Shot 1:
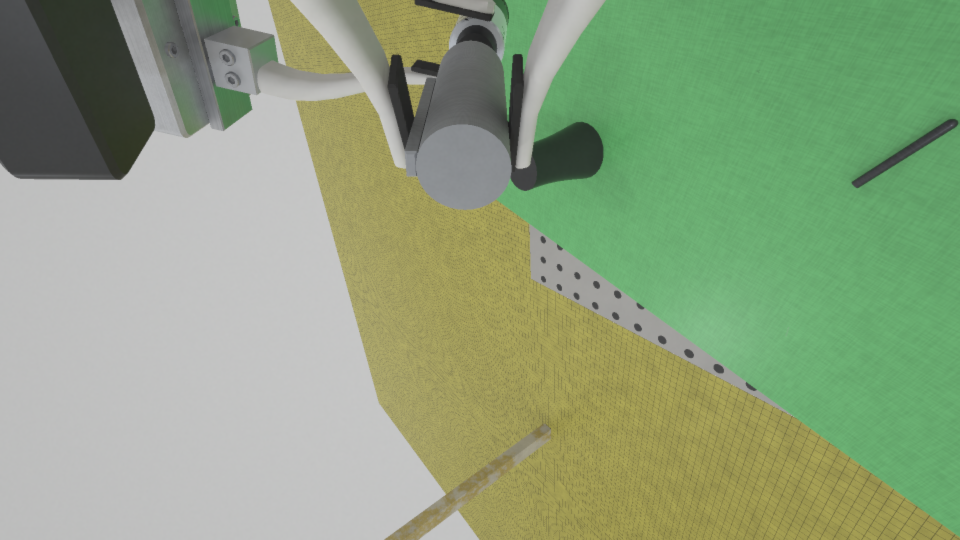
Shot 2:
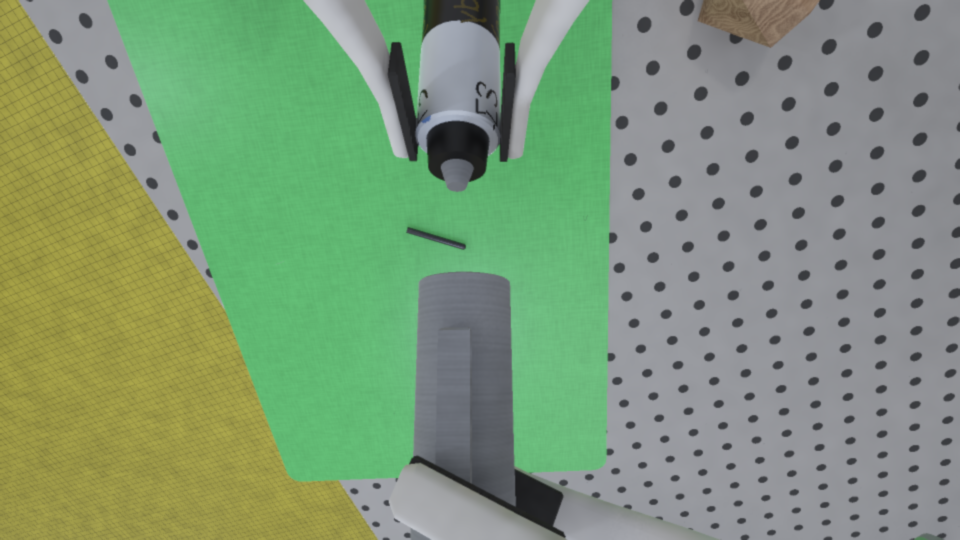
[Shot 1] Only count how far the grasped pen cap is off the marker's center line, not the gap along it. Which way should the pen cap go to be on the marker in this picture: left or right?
left
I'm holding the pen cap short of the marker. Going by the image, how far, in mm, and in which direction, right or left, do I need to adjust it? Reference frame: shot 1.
0.8 mm, left
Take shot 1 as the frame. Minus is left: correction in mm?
-0.8 mm
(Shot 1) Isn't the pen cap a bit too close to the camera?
Yes
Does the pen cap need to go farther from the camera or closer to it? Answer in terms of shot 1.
Farther from the camera, by 2.4 mm.
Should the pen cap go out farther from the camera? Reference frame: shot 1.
Yes
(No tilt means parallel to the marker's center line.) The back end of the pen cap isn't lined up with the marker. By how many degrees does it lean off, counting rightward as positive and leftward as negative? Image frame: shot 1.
+4°
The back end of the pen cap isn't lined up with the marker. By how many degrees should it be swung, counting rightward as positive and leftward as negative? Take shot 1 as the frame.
-4°
